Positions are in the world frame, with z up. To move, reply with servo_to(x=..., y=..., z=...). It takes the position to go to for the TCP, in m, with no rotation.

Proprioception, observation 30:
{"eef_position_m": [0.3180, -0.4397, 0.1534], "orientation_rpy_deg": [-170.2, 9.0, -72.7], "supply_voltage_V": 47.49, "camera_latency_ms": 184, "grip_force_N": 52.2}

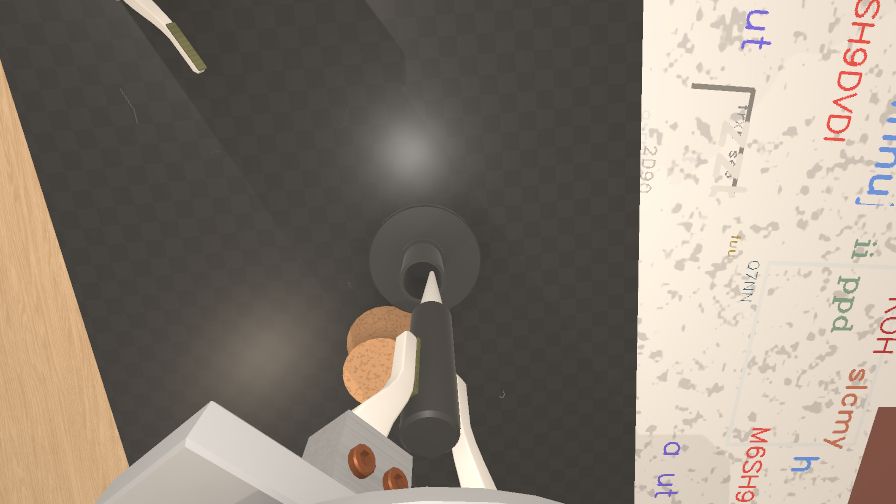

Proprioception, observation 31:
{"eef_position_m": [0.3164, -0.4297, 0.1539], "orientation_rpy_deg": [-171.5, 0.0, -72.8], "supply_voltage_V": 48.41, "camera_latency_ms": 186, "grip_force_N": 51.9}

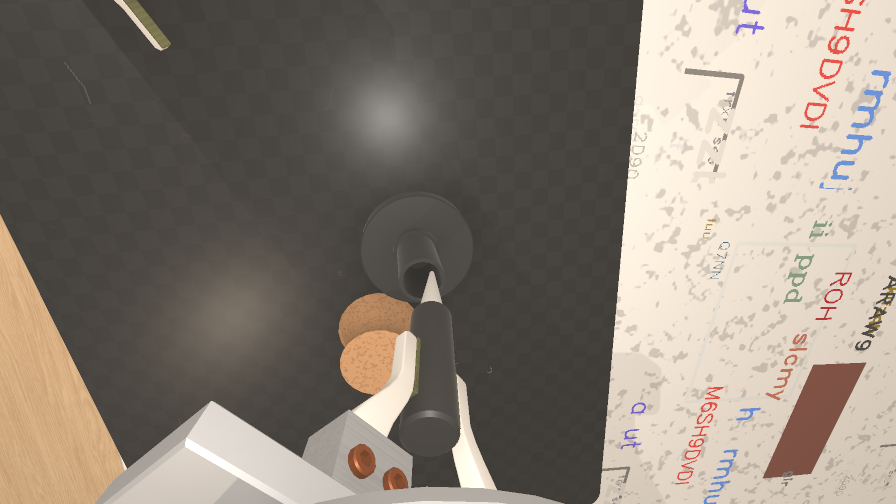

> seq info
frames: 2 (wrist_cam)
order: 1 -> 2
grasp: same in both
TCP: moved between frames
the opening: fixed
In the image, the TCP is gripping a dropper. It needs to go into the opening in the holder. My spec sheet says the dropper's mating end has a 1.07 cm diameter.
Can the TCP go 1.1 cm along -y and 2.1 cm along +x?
servo_to(x=0.3374, y=-0.4407, z=0.1539)

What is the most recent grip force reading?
51.9 N

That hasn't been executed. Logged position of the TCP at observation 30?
[0.3180, -0.4397, 0.1534]
